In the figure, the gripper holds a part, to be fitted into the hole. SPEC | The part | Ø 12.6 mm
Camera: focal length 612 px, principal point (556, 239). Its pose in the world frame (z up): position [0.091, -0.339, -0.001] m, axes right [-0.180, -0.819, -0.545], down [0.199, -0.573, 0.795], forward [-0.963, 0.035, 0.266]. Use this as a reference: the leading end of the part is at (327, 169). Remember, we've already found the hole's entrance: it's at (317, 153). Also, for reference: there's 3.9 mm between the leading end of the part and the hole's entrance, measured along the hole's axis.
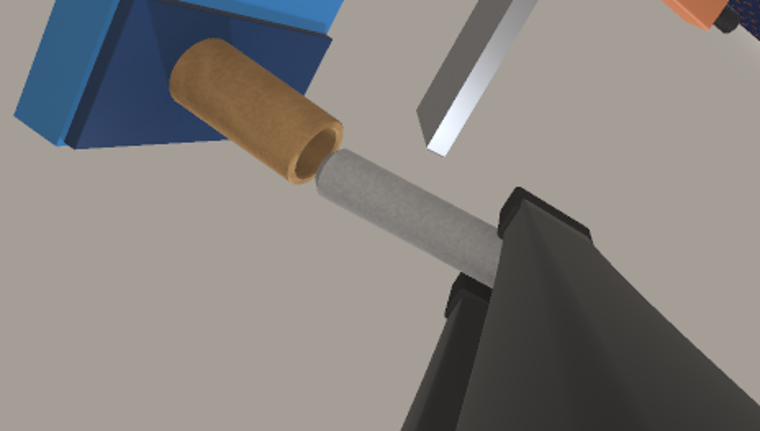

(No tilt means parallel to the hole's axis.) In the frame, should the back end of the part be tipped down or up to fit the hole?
down

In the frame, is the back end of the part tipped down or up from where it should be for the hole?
up

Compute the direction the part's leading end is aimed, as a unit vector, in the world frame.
[0.00, 0.99, 0.13]

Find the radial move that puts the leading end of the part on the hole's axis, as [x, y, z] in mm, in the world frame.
[-0.3, 0.0, -1.7]

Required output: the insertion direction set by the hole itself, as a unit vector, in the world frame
[0.00, 1.00, 0.00]

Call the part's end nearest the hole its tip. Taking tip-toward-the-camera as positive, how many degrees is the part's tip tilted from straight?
-3 degrees

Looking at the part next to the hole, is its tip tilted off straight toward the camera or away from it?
Its tip is tilted off away from the camera.

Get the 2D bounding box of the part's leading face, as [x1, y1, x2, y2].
[315, 152, 338, 185]

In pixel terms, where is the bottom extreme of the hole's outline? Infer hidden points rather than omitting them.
(299, 176)

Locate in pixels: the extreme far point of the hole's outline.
(327, 160)

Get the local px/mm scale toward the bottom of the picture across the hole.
4.3

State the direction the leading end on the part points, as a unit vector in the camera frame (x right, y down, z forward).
[-0.88, -0.46, 0.07]

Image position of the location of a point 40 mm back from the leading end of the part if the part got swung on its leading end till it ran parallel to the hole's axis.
(467, 267)

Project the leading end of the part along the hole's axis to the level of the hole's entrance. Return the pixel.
(313, 159)

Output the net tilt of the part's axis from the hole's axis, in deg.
8°
